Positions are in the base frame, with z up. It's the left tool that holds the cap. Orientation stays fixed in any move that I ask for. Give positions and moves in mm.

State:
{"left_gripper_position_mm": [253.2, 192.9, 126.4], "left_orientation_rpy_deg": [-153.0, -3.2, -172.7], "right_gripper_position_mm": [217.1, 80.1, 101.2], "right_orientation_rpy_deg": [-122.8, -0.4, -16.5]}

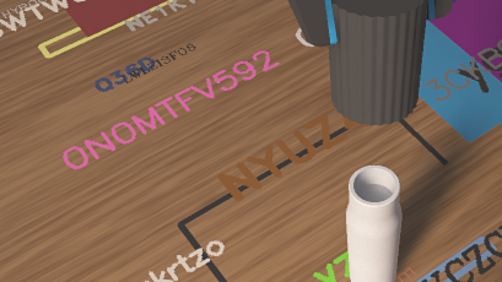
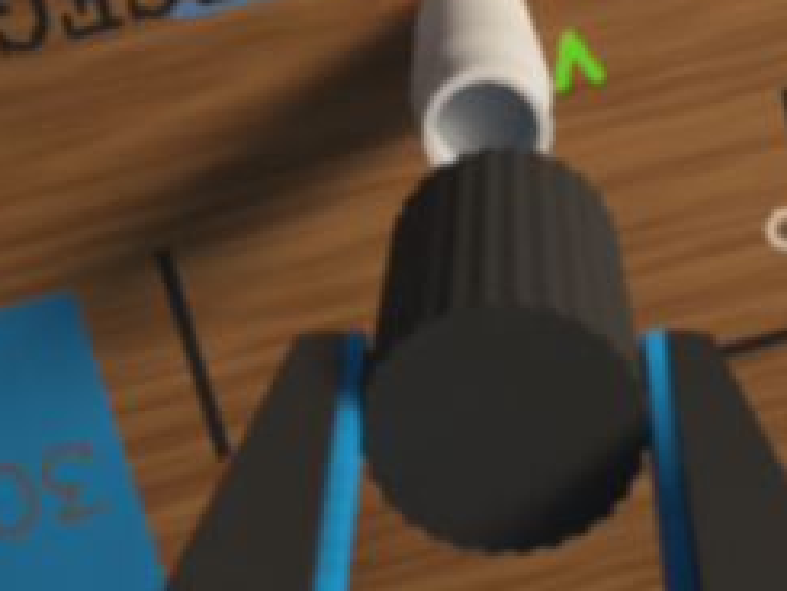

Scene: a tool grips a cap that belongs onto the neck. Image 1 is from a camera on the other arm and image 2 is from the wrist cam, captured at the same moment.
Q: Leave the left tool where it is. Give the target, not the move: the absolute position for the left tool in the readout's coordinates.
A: [253.2, 192.9, 126.4]
